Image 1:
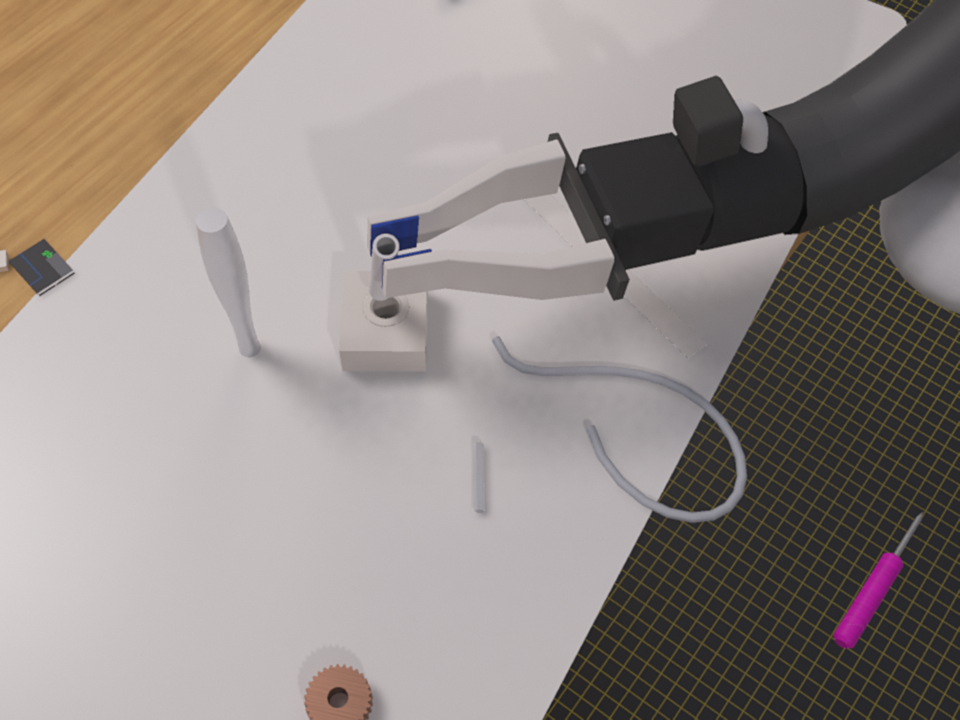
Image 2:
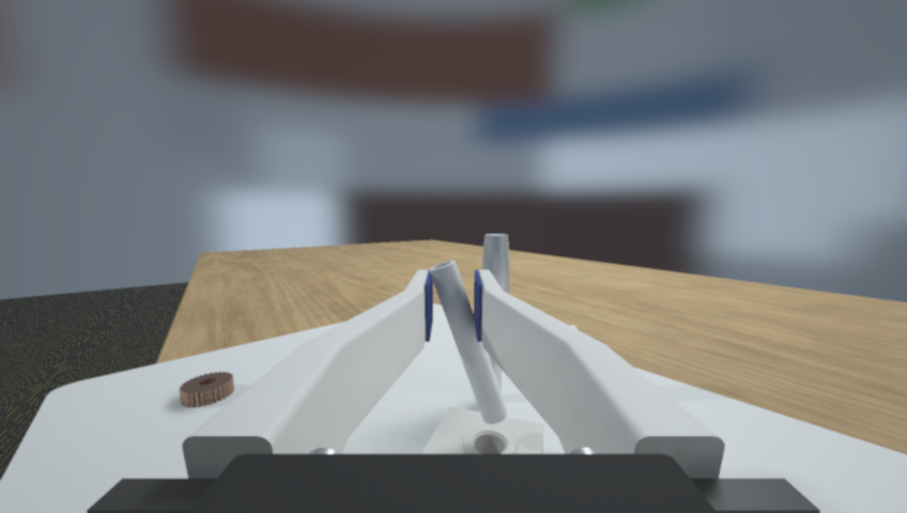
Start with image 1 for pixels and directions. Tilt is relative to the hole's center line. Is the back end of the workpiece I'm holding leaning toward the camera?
Yes.
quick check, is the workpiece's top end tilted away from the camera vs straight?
no
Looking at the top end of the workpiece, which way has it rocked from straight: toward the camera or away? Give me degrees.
Toward the camera, 19°
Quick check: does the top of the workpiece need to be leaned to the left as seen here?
Yes.
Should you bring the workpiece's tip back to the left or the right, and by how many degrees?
The right, 4°
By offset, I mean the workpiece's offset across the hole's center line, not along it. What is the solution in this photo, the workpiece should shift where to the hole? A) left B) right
B
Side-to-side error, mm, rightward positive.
-2.1 mm
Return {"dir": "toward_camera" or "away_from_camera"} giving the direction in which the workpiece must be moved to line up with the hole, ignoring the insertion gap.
{"dir": "toward_camera"}
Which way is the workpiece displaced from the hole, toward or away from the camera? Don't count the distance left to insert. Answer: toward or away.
away
